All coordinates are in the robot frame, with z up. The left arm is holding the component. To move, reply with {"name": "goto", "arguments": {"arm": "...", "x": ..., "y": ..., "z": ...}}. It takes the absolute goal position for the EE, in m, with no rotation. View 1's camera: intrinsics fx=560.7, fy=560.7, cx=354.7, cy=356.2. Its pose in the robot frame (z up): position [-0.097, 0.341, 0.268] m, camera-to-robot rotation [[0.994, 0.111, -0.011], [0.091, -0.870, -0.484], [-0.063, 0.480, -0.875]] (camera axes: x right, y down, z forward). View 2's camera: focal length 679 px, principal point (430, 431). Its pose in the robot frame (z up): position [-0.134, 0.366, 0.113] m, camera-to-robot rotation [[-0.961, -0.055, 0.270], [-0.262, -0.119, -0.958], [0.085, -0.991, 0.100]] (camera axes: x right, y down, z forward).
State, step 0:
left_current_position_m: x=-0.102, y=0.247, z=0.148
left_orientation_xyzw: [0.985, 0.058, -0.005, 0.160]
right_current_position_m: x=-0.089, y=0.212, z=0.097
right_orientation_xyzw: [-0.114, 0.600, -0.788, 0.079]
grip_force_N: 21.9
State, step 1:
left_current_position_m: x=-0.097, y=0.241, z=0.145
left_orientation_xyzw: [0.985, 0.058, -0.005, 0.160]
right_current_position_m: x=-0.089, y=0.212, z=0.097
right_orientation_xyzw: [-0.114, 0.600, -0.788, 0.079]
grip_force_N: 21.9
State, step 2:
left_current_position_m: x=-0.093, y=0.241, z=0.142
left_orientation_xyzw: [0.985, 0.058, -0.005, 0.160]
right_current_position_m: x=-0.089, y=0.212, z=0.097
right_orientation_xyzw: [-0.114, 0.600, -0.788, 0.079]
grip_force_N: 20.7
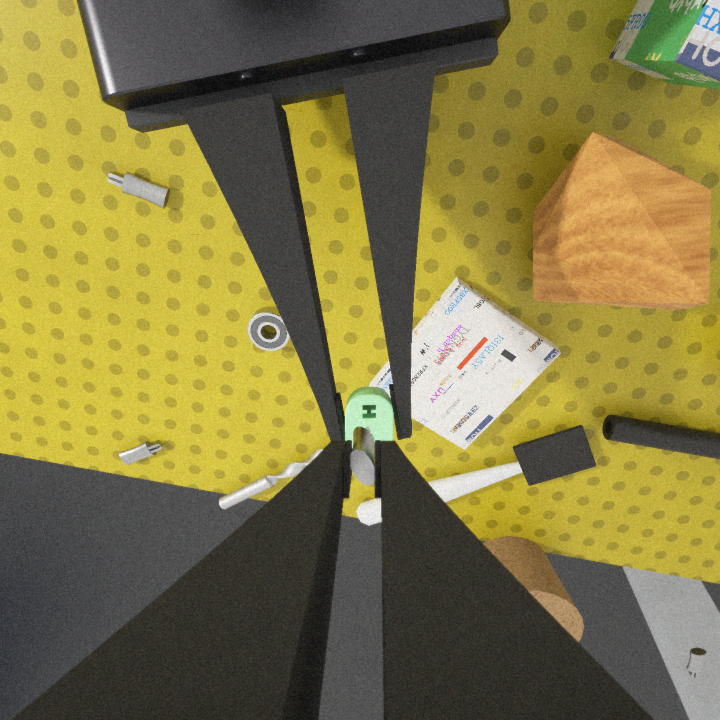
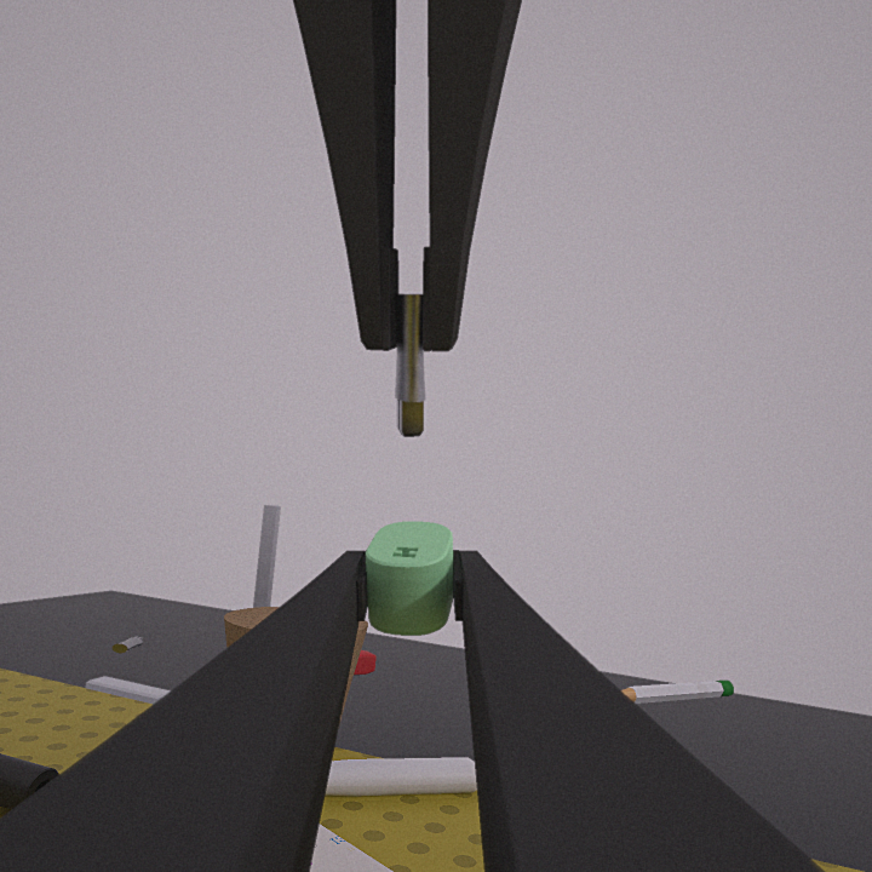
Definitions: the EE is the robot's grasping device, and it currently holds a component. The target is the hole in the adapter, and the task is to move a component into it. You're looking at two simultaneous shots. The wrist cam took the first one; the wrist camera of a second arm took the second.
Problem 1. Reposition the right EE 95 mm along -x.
{"name": "goto", "arguments": {"arm": "right", "x": -0.184, "y": 0.212, "z": 0.097}}
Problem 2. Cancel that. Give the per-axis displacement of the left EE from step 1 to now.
x=0.004, y=0.000, z=-0.003
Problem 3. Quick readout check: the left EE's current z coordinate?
0.142
